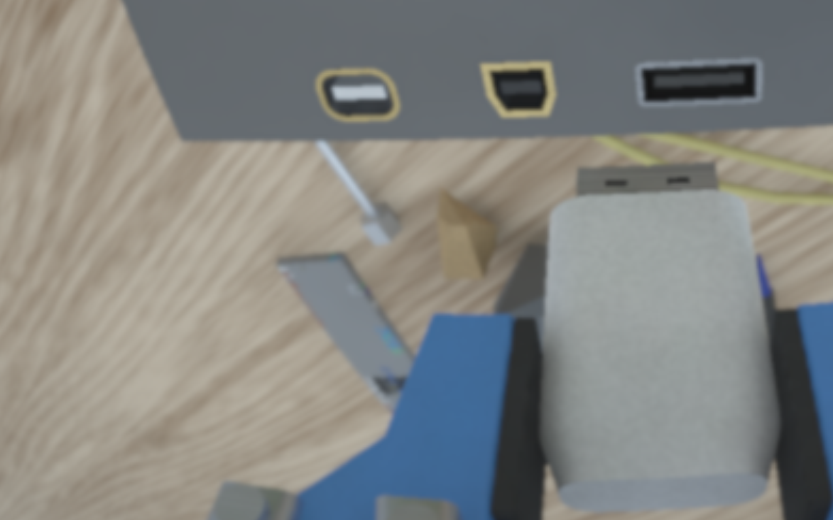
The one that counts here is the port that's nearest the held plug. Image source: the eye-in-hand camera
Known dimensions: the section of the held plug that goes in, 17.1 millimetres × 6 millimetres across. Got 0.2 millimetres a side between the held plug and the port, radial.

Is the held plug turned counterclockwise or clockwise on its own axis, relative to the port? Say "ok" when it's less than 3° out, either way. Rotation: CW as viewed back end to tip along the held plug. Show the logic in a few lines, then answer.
Across its tip, its midline runs from (579, 183) to (714, 176)
Matched to the port, that would run from (579, 185) to (714, 174)
So it's rolled about 2° clockwise
=> ok

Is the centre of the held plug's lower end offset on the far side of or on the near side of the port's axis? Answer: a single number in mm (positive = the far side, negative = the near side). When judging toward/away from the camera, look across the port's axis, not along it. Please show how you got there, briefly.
Tip at (646, 180), port at (699, 83)
Gap along the axis ≈ 25.3 mm
Pushed straight in, it lands at (651, 68)
Its miss has a component of 15.1 px to the near side
Scale that way ≈ 5.43 px/mm
Offset = 15.1 / 5.43 = 2.8 mm
=> -2.8

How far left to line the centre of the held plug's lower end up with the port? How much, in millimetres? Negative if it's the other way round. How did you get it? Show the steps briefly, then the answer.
Tip at (646, 180), port at (699, 83)
Gap along the axis ≈ 25.3 mm
Pushed straight in, it lands at (651, 68)
Its miss has a component of 47.8 px left
Scale that way ≈ 6.58 px/mm
Offset = 47.8 / 6.58 = 7.3 mm
=> -7.3

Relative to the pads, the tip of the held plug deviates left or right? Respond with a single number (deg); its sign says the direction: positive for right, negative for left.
-1

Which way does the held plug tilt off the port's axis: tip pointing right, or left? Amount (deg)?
4° left

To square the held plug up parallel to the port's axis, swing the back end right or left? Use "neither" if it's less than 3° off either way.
Left

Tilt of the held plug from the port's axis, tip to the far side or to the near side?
Near side
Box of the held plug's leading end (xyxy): [577, 159, 715, 199]
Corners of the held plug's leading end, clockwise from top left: (577, 166), (715, 159), (713, 192), (581, 199)
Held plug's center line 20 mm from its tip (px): (653, 311)
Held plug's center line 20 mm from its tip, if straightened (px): (641, 303)
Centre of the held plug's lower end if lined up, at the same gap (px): (704, 196)
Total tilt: 6°
